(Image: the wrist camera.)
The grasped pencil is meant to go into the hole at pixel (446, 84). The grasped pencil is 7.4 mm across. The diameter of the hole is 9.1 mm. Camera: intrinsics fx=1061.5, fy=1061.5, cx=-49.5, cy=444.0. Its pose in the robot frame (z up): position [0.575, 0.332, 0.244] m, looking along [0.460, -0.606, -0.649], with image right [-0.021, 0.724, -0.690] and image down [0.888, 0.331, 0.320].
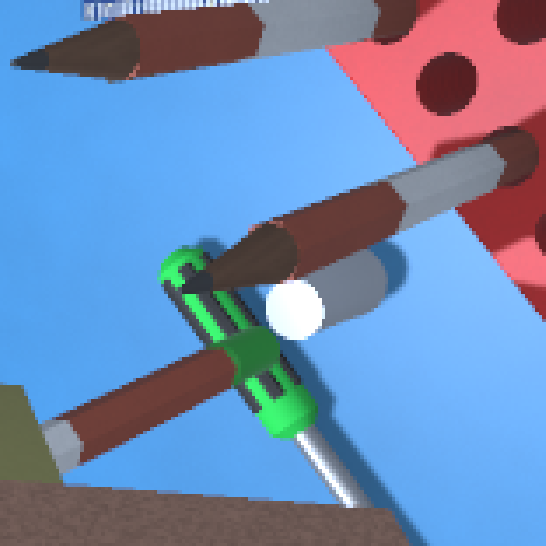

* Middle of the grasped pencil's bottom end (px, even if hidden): [262, 346]
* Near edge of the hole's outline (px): [476, 70]
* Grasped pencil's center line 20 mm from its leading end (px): [187, 382]
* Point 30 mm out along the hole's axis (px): [360, 106]
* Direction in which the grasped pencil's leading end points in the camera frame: [0.73, -0.33, 0.60]
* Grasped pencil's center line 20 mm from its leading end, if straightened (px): [194, 381]
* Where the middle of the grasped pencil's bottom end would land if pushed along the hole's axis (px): [337, 307]
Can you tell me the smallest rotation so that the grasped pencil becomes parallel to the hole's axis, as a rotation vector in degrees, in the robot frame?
[-3, -2, 0]
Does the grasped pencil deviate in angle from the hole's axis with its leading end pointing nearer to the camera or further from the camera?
Nearer
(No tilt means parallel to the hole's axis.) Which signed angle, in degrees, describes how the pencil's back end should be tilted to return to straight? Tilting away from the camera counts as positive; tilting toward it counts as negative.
-4°
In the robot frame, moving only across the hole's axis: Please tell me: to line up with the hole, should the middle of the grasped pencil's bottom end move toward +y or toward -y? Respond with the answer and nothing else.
+y
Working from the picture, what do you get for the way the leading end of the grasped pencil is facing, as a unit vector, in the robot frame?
[-0.03, 0.06, -1.00]
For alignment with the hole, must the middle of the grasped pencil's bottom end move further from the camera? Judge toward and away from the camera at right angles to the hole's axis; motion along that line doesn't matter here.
No
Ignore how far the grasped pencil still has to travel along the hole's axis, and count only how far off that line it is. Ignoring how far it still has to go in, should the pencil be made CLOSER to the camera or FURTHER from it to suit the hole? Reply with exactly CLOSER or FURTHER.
CLOSER
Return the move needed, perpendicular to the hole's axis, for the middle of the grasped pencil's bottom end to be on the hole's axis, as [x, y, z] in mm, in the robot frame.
[-38.5, 9.9, 0.0]
